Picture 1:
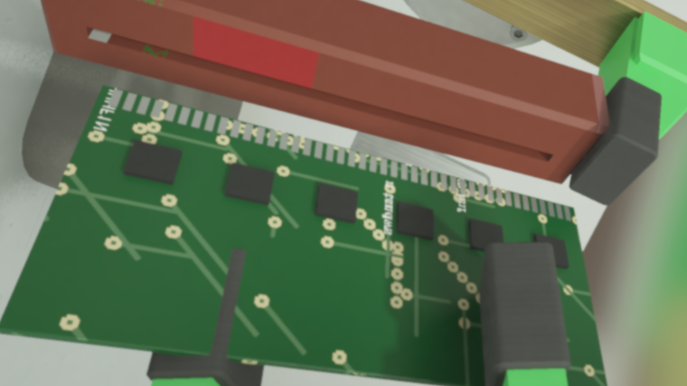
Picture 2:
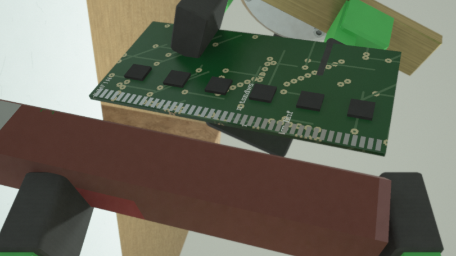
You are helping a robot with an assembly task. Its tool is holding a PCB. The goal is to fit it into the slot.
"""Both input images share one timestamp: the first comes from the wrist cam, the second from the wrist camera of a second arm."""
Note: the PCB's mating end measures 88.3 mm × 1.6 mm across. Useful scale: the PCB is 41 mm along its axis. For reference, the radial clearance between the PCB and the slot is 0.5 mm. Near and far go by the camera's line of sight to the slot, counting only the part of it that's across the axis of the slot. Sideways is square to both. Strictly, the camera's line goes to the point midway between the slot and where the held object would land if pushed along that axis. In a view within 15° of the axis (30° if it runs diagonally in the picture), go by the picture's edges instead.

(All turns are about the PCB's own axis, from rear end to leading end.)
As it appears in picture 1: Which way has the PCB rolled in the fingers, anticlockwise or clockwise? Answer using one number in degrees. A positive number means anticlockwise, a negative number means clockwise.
-24

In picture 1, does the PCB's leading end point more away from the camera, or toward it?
away

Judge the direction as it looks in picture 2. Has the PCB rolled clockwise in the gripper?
no
